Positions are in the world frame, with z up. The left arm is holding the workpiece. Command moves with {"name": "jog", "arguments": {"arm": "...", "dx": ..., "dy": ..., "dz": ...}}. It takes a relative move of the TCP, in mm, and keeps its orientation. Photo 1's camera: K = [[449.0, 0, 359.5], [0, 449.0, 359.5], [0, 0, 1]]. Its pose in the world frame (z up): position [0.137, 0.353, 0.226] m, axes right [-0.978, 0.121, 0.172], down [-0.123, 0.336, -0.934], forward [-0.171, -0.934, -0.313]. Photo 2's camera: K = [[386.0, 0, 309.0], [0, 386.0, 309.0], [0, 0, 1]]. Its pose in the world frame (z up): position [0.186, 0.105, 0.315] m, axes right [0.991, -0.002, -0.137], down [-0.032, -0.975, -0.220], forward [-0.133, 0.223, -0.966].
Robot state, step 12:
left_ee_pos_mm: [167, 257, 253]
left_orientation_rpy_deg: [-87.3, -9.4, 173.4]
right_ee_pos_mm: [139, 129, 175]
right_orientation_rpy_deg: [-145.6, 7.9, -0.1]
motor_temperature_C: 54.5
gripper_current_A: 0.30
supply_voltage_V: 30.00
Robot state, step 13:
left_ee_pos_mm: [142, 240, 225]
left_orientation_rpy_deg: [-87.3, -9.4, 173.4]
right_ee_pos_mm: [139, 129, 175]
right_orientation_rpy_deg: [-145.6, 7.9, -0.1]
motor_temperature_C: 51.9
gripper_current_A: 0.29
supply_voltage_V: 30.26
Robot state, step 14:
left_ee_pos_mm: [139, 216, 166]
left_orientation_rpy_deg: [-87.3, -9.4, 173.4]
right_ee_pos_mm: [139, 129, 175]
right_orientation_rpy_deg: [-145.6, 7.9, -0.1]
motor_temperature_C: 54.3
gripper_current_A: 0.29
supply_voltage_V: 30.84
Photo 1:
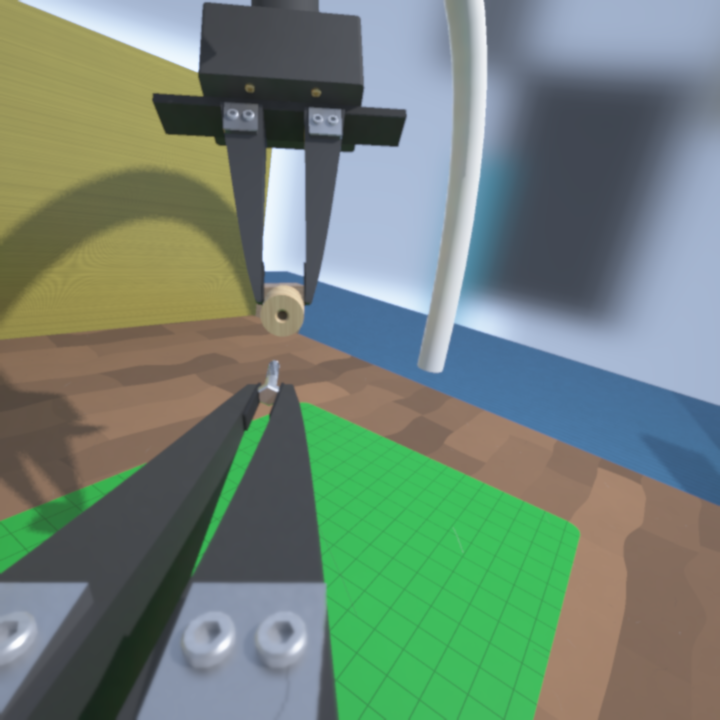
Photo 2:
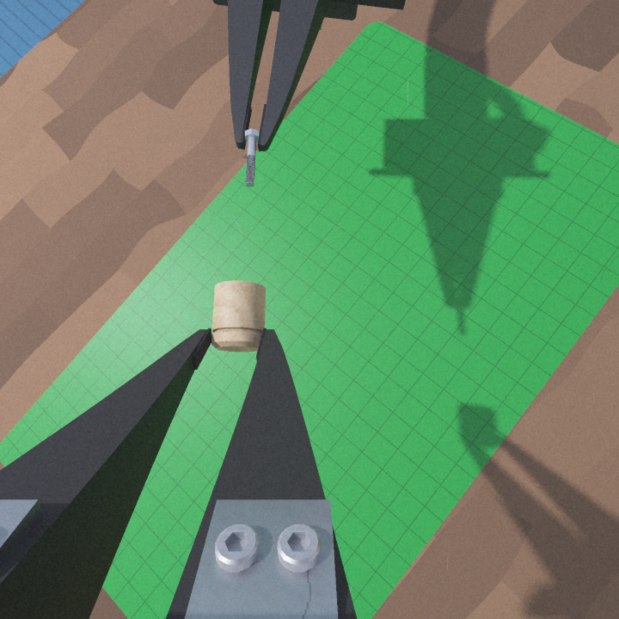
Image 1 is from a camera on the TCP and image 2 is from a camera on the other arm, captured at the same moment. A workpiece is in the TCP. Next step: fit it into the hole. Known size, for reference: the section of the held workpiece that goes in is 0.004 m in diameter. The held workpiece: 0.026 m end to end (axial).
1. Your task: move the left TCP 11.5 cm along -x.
{"name": "jog", "arguments": {"arm": "left", "dx": -115, "dy": 0, "dz": 0}}

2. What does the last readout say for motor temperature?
54.3 C

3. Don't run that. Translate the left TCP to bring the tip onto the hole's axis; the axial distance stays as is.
{"name": "jog", "arguments": {"arm": "left", "dx": 0, "dy": 0, "dz": 6}}

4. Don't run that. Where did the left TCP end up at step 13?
[142, 240, 225]
